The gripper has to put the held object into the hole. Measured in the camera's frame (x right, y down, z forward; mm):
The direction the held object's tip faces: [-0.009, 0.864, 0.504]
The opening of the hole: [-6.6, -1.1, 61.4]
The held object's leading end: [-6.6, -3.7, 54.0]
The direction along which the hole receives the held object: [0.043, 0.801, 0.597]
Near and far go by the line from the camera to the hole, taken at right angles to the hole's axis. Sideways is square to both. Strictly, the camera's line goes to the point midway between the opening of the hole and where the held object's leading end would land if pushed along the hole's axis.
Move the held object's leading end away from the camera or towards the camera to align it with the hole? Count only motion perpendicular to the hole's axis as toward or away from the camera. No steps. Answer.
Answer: Away
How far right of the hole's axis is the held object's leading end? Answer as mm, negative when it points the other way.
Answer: -0.4
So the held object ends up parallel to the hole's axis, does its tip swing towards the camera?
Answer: No
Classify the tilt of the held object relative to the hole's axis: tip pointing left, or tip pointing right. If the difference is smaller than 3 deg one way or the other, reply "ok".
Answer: Left
